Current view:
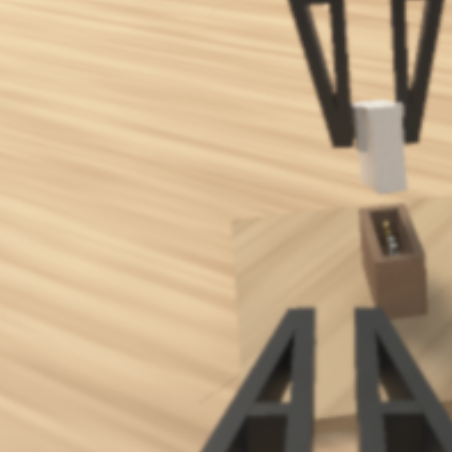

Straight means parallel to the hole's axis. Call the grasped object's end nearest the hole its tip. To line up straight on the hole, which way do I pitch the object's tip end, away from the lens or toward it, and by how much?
Away from the lens, 18°

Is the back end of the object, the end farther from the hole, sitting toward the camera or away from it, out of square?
Away from it

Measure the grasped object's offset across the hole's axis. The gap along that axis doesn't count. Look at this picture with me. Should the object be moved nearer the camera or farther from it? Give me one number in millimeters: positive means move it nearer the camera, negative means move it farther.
+1.5 mm

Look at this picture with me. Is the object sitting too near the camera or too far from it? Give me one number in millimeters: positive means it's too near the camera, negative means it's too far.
-1.5 mm

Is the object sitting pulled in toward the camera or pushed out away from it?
Pushed out away from the camera, 1.5 mm.

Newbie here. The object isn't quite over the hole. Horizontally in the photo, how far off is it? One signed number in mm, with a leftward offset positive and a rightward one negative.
+0.9 mm

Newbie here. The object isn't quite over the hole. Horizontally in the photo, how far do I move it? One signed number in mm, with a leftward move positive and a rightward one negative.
-0.9 mm
